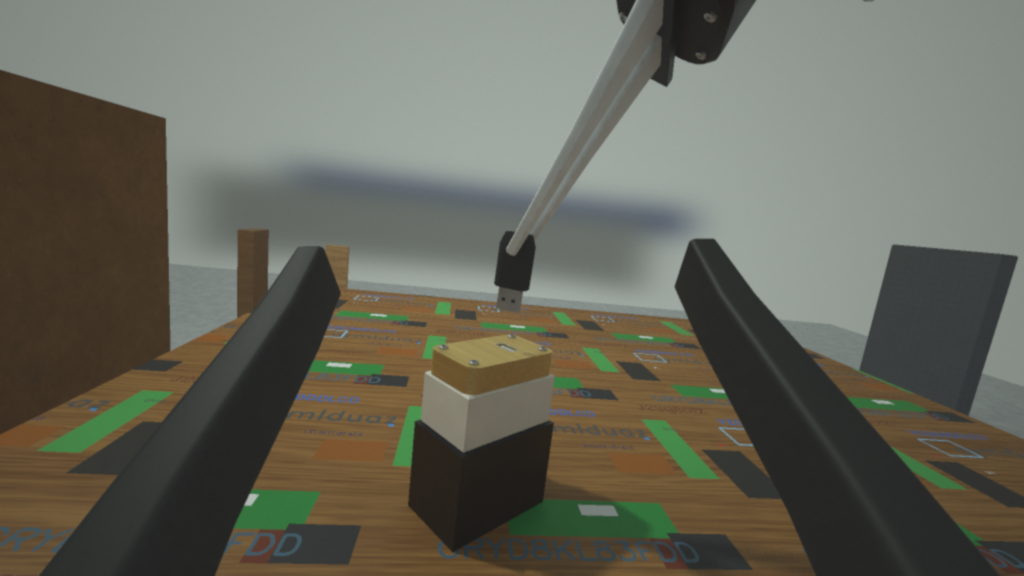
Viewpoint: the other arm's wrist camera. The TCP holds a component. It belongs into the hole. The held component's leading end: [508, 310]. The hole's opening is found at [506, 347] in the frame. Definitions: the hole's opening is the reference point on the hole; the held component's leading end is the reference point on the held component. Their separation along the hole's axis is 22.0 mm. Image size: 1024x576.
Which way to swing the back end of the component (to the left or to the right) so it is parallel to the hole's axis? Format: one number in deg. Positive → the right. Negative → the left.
-2
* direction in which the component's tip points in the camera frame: [-0.15, 0.97, 0.20]
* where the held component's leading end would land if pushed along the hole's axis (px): [503, 350]
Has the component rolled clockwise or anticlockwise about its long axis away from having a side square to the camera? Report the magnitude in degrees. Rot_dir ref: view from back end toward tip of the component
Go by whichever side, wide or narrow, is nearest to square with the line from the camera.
17° clockwise
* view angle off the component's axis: 75°
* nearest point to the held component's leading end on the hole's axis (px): [511, 307]
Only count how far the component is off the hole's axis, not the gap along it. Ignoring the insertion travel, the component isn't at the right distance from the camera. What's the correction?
Move it farther from the camera.
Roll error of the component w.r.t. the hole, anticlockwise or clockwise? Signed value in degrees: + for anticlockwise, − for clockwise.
28
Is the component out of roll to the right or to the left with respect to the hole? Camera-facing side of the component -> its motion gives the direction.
right
